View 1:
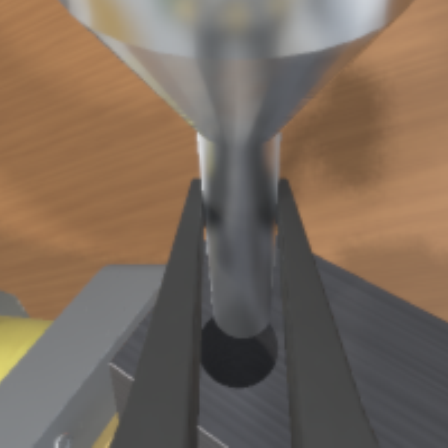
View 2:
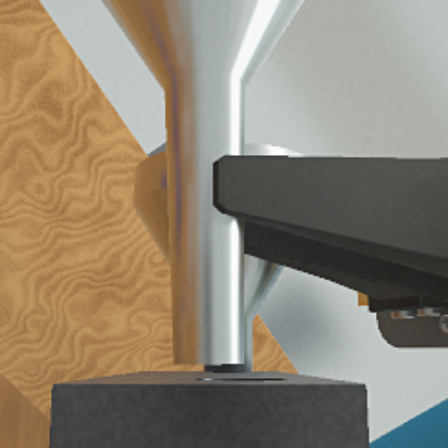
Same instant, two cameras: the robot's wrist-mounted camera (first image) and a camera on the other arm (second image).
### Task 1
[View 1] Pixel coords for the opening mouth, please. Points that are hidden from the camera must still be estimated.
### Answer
(237, 346)

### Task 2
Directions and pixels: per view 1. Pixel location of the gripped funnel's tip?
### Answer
(242, 309)

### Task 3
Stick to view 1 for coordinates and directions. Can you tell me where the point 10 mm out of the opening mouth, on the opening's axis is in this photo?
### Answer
(236, 312)

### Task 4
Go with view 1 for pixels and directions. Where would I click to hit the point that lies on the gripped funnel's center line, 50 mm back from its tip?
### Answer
(238, 112)

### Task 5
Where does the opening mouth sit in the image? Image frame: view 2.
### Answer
(240, 379)

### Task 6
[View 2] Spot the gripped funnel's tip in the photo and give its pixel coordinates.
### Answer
(208, 364)

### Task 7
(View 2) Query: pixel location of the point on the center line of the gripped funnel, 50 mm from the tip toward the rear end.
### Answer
(204, 82)

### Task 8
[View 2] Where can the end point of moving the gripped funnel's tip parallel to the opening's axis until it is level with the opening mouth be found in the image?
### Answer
(208, 379)

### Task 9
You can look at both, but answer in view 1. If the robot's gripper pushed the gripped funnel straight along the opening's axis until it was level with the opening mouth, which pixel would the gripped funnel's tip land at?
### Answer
(242, 318)

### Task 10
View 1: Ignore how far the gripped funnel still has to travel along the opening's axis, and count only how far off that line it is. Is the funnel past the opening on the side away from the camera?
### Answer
Yes

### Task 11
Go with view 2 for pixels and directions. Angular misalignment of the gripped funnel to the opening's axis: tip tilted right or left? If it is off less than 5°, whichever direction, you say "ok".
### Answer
ok
